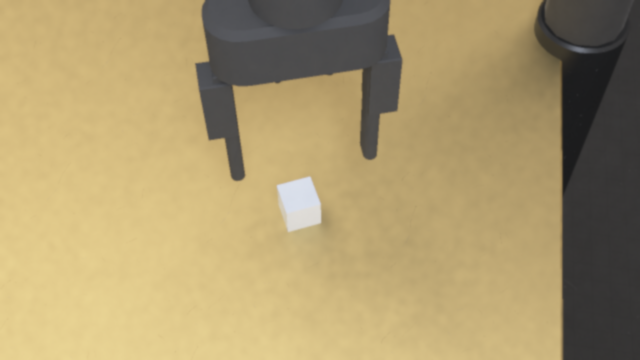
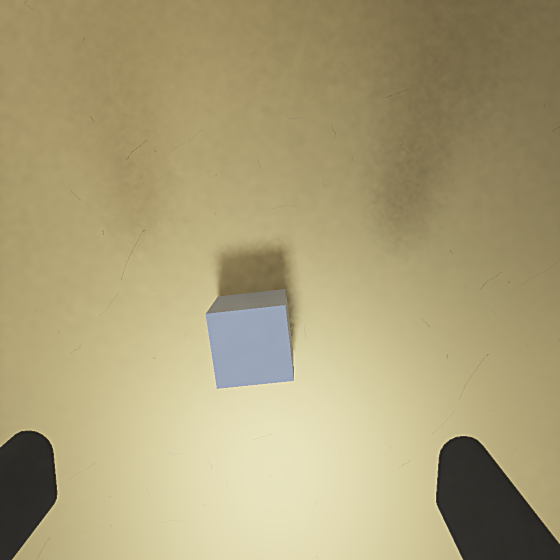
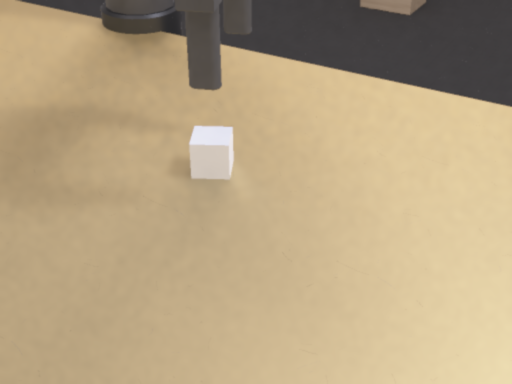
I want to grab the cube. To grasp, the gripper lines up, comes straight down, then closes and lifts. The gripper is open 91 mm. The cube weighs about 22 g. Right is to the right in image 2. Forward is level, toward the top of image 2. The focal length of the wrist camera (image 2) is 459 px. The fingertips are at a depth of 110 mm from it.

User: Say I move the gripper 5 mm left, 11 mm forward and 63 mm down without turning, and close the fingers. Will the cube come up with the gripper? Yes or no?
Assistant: No

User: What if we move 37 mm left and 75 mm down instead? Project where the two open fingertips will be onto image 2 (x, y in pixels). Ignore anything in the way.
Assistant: [57, 359] and [283, 362]
